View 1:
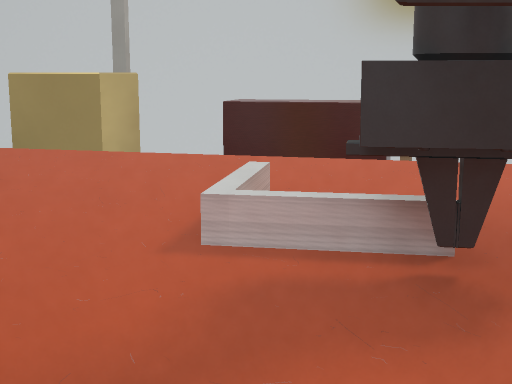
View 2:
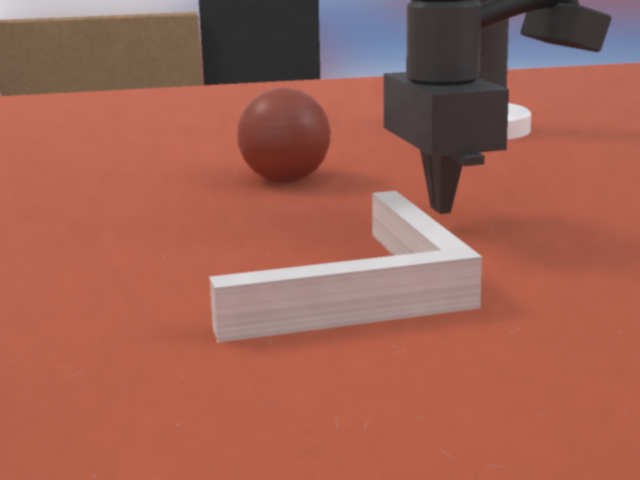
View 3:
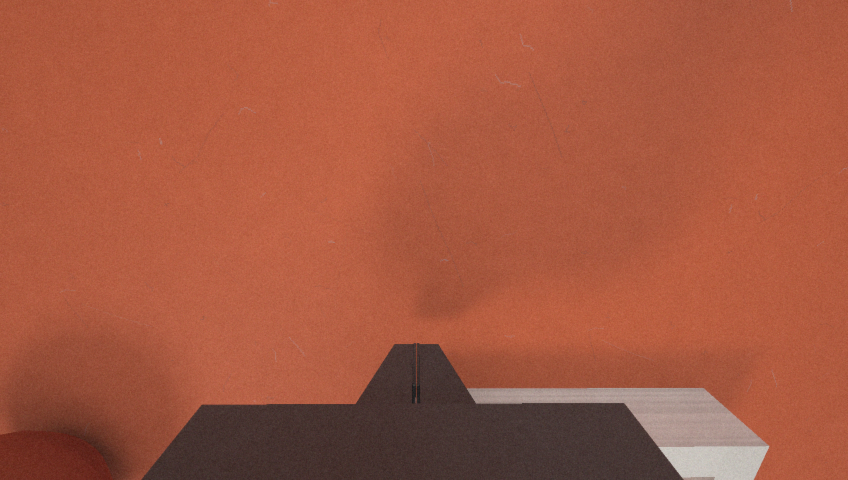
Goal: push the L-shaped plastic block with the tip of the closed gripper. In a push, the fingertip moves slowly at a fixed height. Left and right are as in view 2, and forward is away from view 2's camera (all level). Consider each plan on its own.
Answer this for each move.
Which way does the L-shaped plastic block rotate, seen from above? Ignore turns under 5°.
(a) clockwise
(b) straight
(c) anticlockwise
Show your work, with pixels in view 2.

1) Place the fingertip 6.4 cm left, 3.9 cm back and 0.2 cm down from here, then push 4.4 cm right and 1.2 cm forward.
Center of mass: (382, 266)
Path: (342, 235) to (412, 228)
Looking along the push, its line passes 7.0 cm left of the center of mass.
Pushing on the left turns it clockwise.
Answer: a

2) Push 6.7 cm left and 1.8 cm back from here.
Center of mass: (382, 266)
Path: (440, 211) to (337, 221)
Looking along the push, its line passes 9.1 cm right of the center of mass.
Pushing on the right turns it counterclockwise.
Answer: c

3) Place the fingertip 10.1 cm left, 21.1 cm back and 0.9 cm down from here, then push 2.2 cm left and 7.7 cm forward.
Center of mass: (382, 266)
Path: (269, 371) to (235, 306)
Looking along the push, its line passes 8.3 cm left of the center of mass.
Pushing on the left turns it clockwise.
Answer: a

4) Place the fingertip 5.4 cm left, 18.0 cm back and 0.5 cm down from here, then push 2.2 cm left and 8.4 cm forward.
Center of mass: (382, 266)
Path: (371, 333) to (323, 272)
Looking along the push, its line passes 2.8 cm left of the center of mass.
Pushing on the left turns it clockwise.
Answer: a

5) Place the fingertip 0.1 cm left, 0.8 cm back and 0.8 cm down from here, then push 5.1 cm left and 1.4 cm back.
Center of mass: (382, 266)
Path: (439, 227) to (361, 235)
Looking along the push, its line passes 8.4 cm right of the center of mass.
Pushing on the right turns it counterclockwise.
Answer: c

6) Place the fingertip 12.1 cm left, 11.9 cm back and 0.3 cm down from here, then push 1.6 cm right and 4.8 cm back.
Center of mass: (382, 266)
Path: (239, 286) to (265, 320)
Looking along the push, its line passes 7.7 cm right of the center of mass.
Pushing on the right turns it counterclockwise.
Answer: c

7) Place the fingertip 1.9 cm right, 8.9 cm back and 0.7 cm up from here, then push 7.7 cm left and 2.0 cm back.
Center of mass: (382, 266)
Path: (493, 243) to (356, 259)
Looking along the push, its line passes 0.1 cm right of the center of mass.
That leaves almost no lever to turn it.
Answer: b

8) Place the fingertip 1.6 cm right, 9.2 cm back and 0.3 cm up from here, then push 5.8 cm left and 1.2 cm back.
Center of mass: (382, 266)
Path: (489, 253) to (387, 262)
Looking along the push, its line passes 0.2 cm right of the center of mass.
That leaves almost no lever to turn it.
Answer: b
